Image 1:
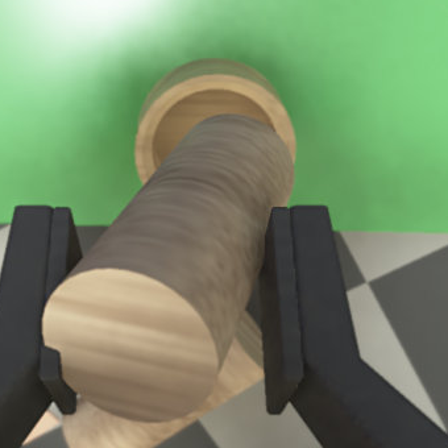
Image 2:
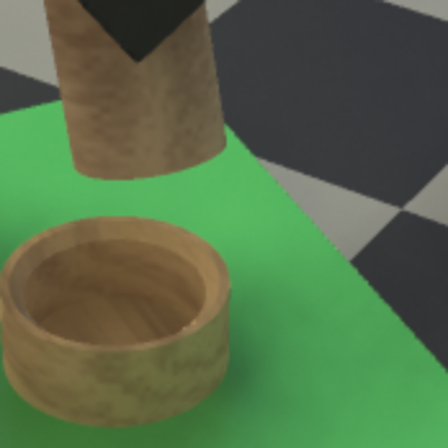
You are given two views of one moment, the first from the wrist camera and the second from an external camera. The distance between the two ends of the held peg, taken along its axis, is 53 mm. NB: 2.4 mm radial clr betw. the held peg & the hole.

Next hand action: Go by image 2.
Swing the held peg's back end 8° right and 16° toward the camera, pivoting on its leading end. Shift the held peg 0.0052 m left. Then guide it straight in.
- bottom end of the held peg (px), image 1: (233, 172)
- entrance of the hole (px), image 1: (215, 153)
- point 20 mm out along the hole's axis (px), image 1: (221, 193)
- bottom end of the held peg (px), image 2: (150, 153)
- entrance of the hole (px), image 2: (114, 281)
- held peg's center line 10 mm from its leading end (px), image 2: (138, 84)
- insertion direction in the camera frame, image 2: [-0.03, 0.81, 0.59]
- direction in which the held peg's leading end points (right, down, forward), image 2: [0.13, 0.92, 0.36]
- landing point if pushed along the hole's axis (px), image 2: (151, 279)
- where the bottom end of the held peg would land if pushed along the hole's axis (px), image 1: (225, 131)
